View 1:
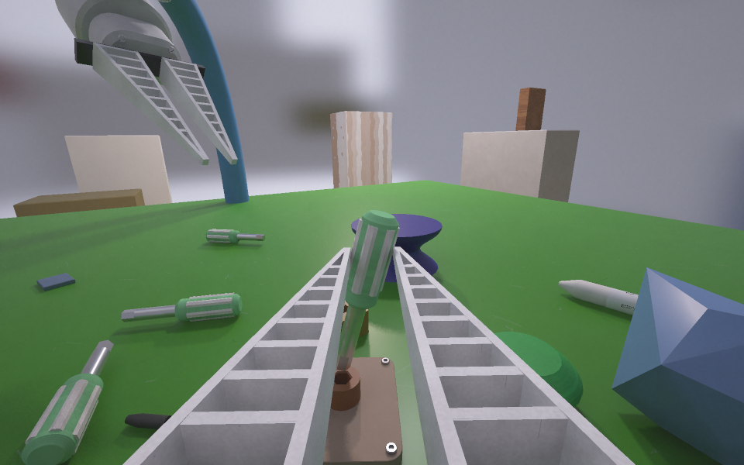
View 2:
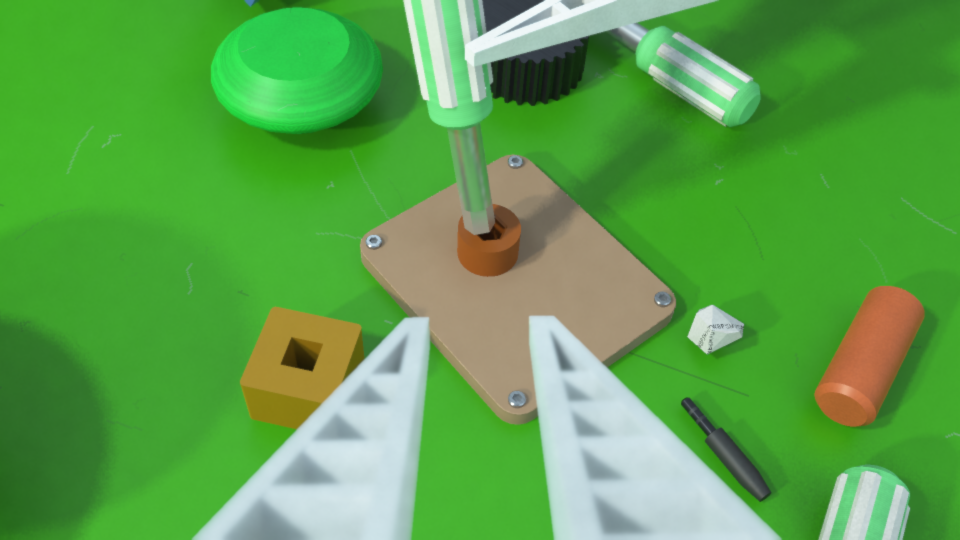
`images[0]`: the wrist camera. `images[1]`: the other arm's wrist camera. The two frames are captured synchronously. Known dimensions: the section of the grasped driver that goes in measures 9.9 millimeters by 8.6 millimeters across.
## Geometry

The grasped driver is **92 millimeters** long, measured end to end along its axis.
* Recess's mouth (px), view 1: (341, 377)
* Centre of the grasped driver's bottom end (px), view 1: (341, 366)
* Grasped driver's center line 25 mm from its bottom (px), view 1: (351, 328)
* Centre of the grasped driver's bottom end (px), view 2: (480, 226)
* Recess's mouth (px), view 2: (489, 227)
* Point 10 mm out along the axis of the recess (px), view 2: (490, 207)
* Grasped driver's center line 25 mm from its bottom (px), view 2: (469, 162)
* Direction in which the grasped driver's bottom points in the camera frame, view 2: [0.13, 0.75, 0.65]
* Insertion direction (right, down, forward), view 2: [-0.04, 0.60, 0.80]
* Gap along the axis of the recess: 4 mm
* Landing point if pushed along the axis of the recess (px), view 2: (479, 234)
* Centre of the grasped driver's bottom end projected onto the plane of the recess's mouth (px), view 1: (341, 372)
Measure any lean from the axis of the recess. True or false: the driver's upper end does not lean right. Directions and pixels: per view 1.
false
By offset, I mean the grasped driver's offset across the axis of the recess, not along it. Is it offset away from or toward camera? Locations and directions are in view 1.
Away
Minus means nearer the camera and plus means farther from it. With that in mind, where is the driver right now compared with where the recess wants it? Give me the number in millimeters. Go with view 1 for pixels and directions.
+4 mm
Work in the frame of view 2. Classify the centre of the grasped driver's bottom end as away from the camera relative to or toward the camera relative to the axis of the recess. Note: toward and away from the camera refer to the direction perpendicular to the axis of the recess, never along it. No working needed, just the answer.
Toward
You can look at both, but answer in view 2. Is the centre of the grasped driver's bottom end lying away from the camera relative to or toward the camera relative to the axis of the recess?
Toward
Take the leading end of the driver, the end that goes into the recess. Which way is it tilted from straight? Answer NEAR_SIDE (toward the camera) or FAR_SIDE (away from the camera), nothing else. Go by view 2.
NEAR_SIDE
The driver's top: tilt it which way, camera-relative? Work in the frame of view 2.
Toward the camera.
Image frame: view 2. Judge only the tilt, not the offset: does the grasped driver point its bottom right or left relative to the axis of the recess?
Right
